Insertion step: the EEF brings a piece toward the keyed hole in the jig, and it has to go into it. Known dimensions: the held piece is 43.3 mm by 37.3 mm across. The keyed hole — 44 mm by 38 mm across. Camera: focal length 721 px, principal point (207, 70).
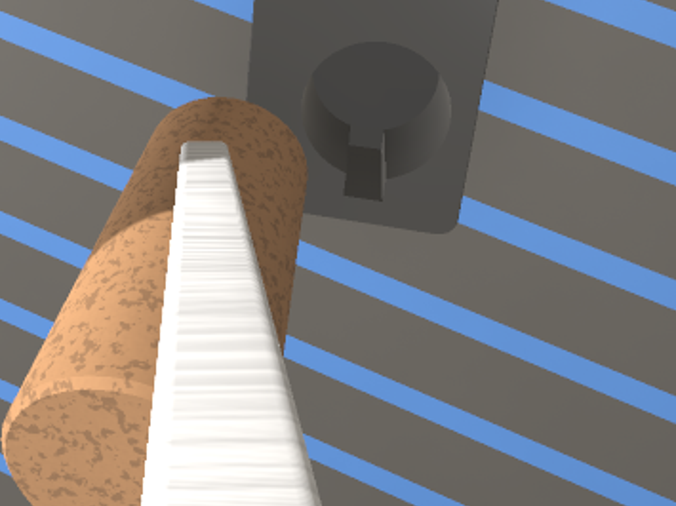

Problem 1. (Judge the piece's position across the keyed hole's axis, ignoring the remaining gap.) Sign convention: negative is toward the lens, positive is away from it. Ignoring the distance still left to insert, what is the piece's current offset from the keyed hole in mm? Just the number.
11
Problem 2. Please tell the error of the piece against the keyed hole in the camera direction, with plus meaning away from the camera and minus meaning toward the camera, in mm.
+11 mm
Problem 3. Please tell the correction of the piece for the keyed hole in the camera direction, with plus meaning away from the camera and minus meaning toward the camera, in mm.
-11 mm
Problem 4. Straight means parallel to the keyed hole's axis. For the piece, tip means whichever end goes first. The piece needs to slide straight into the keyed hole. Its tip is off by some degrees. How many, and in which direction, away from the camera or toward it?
9 degrees, toward the camera.
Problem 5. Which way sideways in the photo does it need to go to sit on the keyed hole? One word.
right
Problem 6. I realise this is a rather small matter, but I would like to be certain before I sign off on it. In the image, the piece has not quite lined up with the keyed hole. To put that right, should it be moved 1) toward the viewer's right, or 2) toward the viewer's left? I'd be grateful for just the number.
1
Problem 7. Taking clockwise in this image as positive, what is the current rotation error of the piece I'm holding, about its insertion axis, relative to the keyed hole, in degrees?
+15°
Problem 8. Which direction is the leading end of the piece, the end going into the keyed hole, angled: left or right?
left
